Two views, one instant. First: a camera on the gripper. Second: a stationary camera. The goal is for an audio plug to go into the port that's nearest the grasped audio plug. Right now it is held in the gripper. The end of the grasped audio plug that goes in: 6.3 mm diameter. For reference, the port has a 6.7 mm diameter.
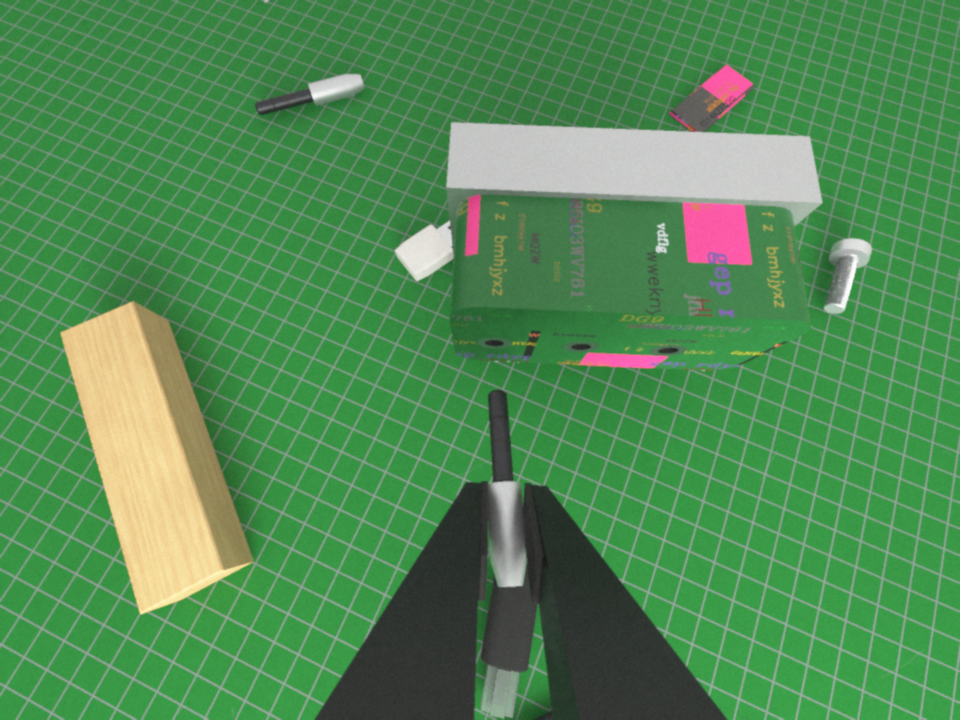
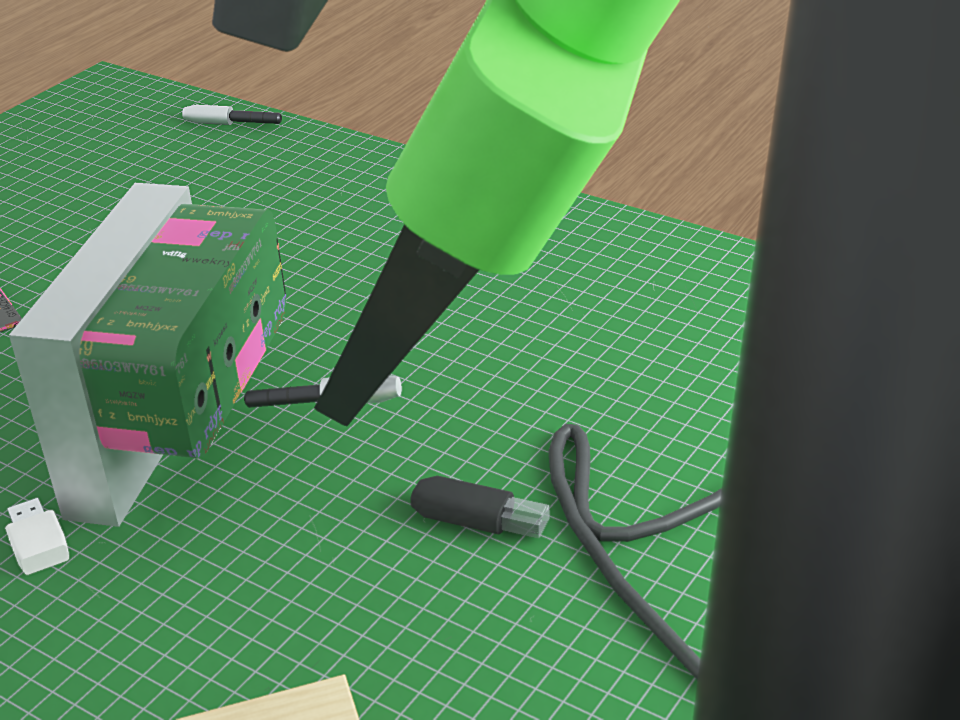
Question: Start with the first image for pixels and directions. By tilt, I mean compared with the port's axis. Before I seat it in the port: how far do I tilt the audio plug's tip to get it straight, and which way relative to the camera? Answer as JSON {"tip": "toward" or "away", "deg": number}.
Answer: {"tip": "toward", "deg": 8.4}
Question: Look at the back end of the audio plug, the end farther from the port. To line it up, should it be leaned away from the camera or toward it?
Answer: Away
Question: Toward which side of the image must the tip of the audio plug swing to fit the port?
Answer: Right
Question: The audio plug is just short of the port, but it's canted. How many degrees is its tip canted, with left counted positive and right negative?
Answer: +5.6°
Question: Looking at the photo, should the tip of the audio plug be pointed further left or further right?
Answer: It should be pointed further right.
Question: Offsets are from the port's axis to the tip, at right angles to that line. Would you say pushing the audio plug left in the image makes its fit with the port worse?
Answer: No
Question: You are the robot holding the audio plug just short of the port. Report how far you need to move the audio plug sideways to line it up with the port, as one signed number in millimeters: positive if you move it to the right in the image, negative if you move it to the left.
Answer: -1.5 mm
